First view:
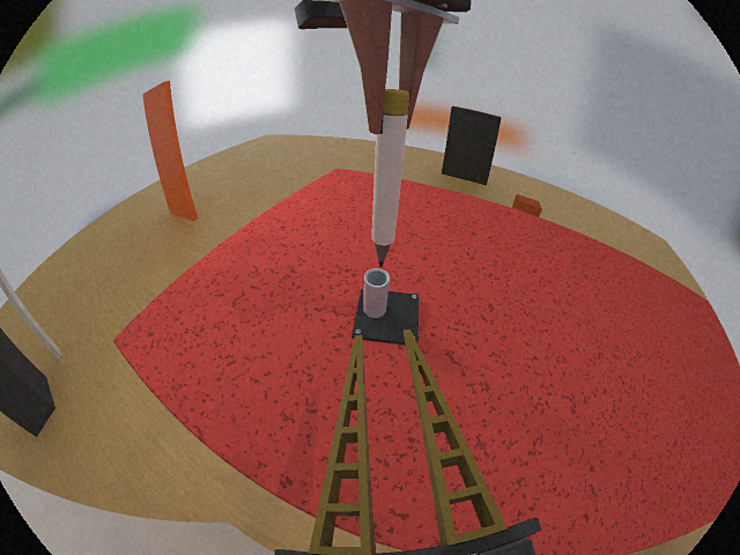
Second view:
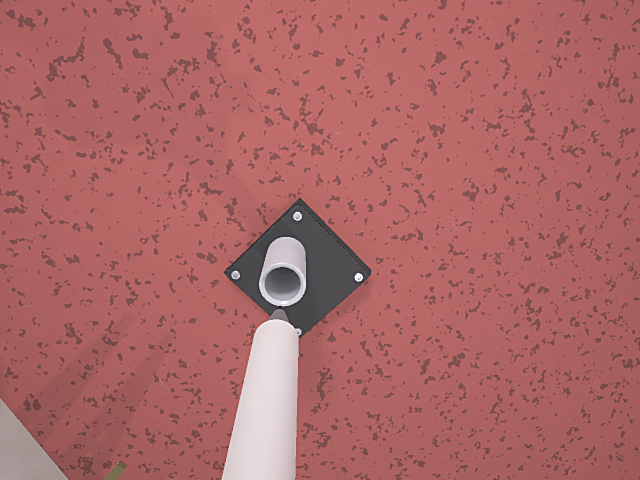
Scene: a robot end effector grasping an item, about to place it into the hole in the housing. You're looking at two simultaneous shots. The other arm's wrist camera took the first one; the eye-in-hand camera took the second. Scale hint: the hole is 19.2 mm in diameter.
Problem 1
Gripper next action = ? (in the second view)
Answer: Shift the item 4.3 mm toward the viewer. Then push it straight in.
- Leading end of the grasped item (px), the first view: (380, 266)
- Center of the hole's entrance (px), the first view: (377, 277)
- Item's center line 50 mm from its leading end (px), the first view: (384, 219)
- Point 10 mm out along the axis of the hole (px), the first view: (377, 269)
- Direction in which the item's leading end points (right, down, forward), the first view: [-0.03, 0.68, 0.73]
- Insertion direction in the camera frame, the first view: [-0.03, 0.68, 0.73]
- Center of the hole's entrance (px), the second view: (282, 285)
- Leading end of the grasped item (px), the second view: (280, 307)
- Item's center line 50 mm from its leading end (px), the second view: (273, 363)
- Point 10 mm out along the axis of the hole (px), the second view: (281, 292)
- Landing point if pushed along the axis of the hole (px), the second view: (282, 292)
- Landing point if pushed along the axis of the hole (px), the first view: (379, 280)

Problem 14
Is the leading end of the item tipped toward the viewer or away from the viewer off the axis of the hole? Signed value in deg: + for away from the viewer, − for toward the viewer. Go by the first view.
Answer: 0.0

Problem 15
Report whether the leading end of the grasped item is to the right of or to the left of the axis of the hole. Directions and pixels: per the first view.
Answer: Right

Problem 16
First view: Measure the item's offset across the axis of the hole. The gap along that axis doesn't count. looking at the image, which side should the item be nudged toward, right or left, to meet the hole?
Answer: left
